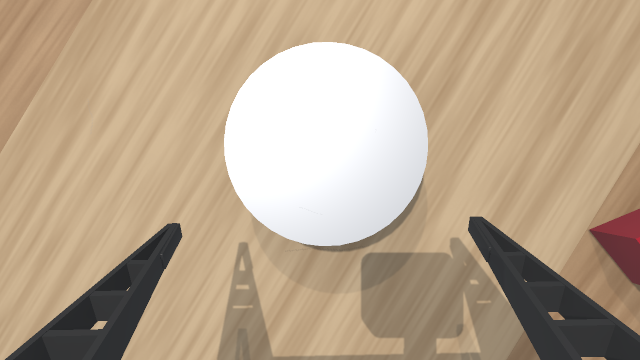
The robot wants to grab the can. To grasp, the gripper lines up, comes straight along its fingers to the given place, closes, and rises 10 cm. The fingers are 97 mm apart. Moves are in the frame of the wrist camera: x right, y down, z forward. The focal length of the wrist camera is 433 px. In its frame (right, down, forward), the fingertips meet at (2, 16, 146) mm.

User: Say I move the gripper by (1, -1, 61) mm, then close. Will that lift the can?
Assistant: No

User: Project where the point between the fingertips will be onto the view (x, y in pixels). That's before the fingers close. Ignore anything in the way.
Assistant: (325, 211)

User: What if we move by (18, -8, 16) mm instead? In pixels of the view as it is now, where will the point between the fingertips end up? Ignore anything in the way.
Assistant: (372, 201)

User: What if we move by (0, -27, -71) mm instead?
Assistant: (329, 115)
